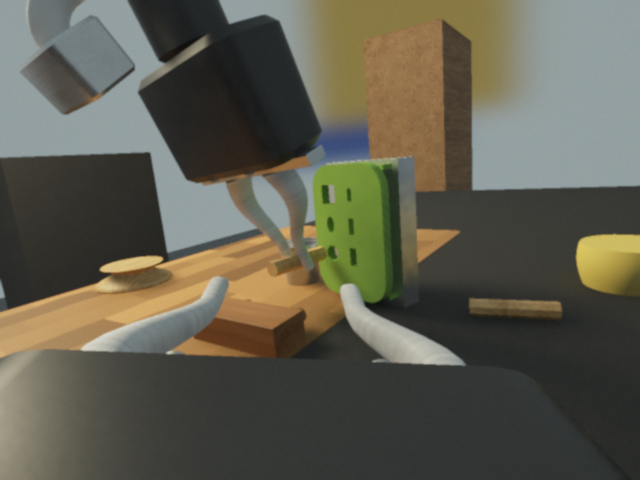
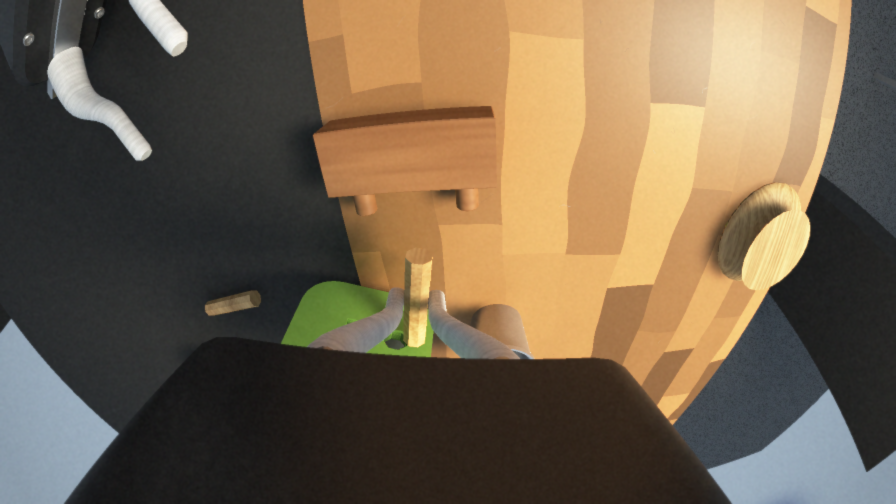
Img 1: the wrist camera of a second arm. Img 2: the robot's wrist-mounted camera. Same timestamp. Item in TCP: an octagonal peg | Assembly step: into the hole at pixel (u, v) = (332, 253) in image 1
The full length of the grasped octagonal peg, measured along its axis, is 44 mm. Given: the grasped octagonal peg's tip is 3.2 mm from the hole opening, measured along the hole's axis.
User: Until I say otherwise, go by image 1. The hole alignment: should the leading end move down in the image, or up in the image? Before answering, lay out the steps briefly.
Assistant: Leading end at [321, 252], hole at [332, 253]
Gap along the axis ≈ 3.2 mm
Pushed straight in, it lands at [325, 251]
Its miss has a component of 3.5 px up in the image
Scale that way ≈ 1.47 px/mm
Offset = 3.5 / 1.47 = 2.4 mm
=> down

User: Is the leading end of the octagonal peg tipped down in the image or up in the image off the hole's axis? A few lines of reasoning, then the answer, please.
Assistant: Leading end at [321, 252]
30 mm back along its center line: [289, 263]
If it were straight, that would be at [285, 262]
The difference has a component of 1.7 px down in the image
At about 1.58 px/mm, that's 1.7 / 1.58 = 1.1 mm
Its rear end leans asin(1.1 / 30) = 2° that way, so its leading end points up in the image
=> up

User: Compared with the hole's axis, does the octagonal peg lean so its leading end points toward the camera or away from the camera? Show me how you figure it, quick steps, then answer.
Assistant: If it were straight, the octagonal peg would be seen about 53° from end-on
It's seen about 45° from end-on
Its rear end leans 53 - 45 = 8° toward the camera, so its leading end points away from the camera
=> away

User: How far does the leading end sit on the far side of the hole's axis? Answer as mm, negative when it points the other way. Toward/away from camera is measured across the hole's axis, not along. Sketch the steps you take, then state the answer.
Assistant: Image 1: leading end at [321, 252], hole at [332, 253]
Image 2: leading end at [414, 338], hole at [395, 339]
Let g be the gap along the axis, d the offset away from image 1's camera, and s the offset downward in image 1
s ≈ -2.3 mm
In image 1 it looks 7.1 mm out along the axis: 0.78 g + 0.63 d = 7.1
In image 2 it looks 7.7 mm across the axis (right is positive): 0.95 d - 0.31 s = 7.7
Solving: g = 3.2 mm, d = 7.4 mm
=> 7.4
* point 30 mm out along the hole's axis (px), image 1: [296, 263]
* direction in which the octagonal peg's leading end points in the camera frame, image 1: [0.68, -0.20, 0.70]
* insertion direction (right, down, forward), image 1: [0.77, -0.19, 0.61]
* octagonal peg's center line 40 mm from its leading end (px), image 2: [418, 265]
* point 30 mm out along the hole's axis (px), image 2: [405, 290]
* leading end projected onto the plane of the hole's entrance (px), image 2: [413, 343]
